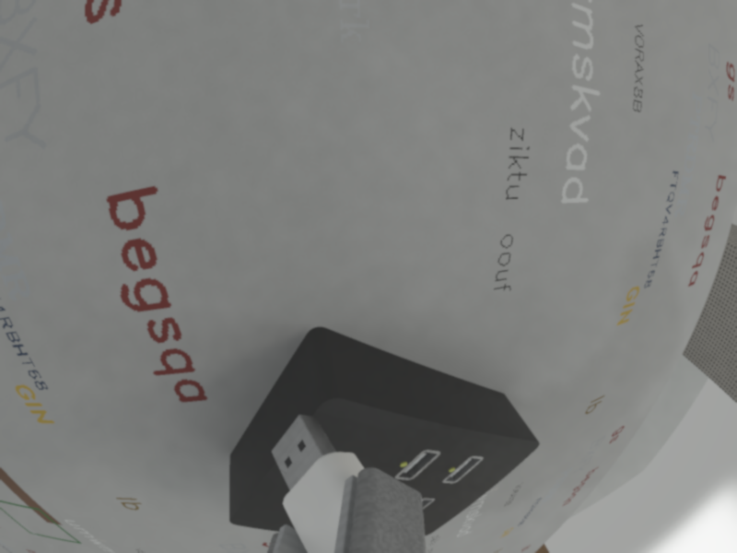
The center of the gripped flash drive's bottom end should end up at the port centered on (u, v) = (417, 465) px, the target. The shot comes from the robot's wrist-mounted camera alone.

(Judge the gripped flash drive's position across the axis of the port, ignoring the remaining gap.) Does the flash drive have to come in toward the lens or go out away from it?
out
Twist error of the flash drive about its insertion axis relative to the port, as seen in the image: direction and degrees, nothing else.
clockwise 7°
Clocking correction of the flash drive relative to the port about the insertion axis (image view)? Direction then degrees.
CCW 7 deg
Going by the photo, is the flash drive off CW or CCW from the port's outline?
It's off 7° CW.
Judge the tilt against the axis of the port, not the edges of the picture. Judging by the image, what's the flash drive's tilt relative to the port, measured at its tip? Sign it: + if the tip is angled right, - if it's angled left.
-16°
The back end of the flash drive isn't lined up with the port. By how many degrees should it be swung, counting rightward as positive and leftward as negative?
-16°
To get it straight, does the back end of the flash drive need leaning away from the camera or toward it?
Toward the camera
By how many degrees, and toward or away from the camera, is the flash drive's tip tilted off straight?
6 degrees, toward the camera.
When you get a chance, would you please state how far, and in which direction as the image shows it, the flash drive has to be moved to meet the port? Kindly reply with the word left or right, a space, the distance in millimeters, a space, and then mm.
right 26.6 mm
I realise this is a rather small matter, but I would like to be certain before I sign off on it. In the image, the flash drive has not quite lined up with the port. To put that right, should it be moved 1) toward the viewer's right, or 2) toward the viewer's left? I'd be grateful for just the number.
1
